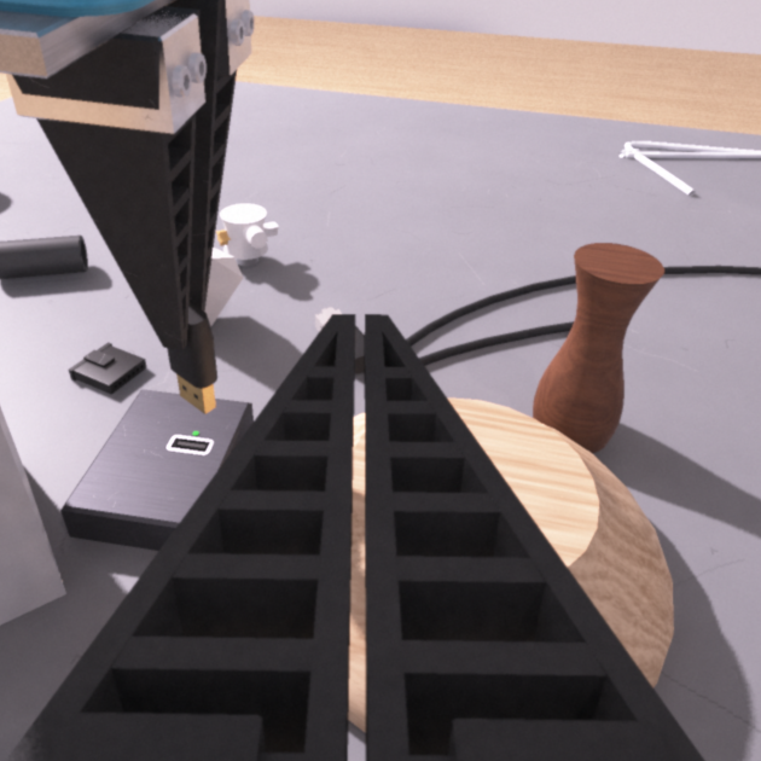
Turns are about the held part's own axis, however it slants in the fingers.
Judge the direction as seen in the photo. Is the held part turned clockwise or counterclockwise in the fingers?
clockwise
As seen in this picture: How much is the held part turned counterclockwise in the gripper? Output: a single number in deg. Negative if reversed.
-30
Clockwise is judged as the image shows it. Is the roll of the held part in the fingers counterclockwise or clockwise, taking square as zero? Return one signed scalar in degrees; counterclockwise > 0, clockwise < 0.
-30
